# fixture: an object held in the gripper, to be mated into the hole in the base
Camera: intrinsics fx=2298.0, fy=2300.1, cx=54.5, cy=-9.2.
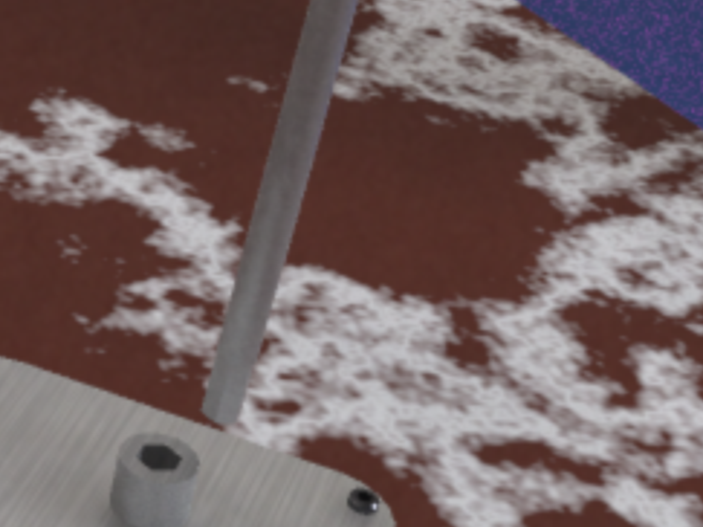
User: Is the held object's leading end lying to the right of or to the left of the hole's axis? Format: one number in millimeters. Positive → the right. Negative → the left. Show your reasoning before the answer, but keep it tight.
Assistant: Tip at [220, 414], hole at [159, 457]
Gap along the axis ≈ 1.4 mm
Pushed straight in, it lands at [218, 422]
Its miss has a component of 51.1 px to the right
Scale that way ≈ 7.37 px/mm
Offset = 51.1 / 7.37 = 6.9 mm
Answer: 6.9
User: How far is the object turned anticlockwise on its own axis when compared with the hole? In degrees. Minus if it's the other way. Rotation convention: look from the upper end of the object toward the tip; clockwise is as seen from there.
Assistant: 0
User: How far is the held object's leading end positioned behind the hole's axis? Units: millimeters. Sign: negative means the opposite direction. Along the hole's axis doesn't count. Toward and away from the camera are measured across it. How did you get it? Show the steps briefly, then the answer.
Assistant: Tip at [220, 414], hole at [159, 457]
Gap along the axis ≈ 1.4 mm
Pushed straight in, it lands at [218, 422]
Its miss has a component of 47.6 px away from the viewer
Scale that way ≈ 4.29 px/mm
Offset = 47.6 / 4.29 = 11.1 mm
Answer: 11.1
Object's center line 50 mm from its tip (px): [306, 102]
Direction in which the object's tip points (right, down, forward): [-0.19, 0.88, 0.43]
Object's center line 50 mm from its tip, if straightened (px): [288, 96]
